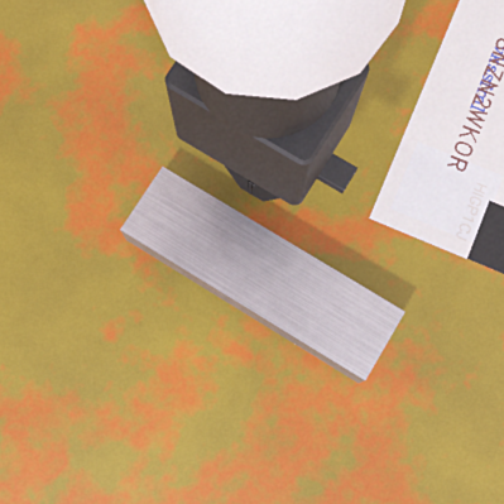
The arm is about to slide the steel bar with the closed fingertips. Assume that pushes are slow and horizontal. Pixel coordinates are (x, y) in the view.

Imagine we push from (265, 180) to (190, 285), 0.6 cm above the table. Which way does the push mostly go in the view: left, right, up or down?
down

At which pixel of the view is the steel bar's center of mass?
(260, 274)

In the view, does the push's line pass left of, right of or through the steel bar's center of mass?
Left of it

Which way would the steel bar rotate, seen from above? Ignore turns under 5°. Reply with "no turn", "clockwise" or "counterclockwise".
counterclockwise
